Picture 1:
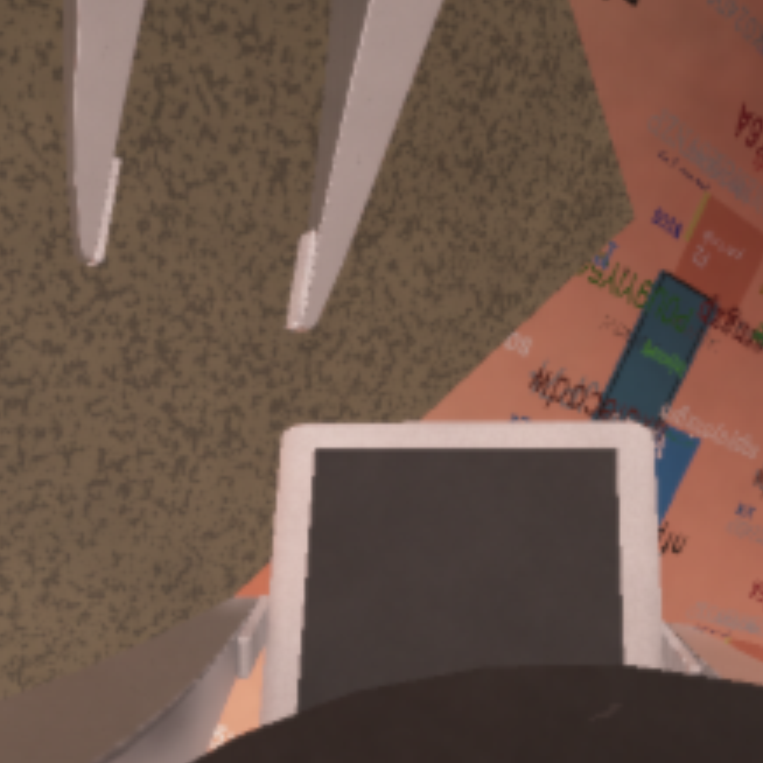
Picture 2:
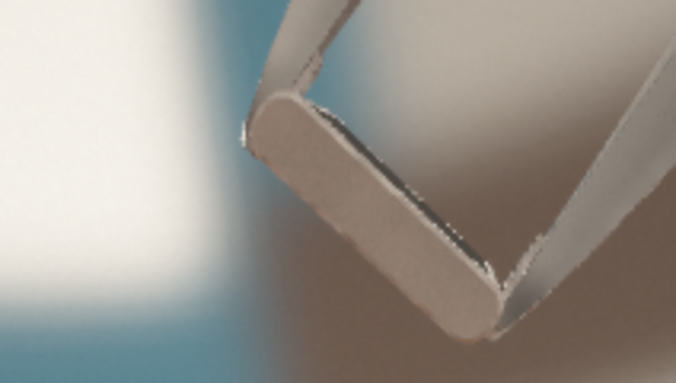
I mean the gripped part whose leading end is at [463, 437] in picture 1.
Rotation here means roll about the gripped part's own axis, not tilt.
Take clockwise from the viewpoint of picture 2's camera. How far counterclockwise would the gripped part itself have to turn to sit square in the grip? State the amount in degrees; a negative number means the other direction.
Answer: 5
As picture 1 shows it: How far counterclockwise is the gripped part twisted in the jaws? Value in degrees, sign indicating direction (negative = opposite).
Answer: 5
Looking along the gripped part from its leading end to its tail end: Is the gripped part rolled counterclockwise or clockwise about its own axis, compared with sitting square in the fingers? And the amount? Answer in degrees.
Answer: clockwise, 5°
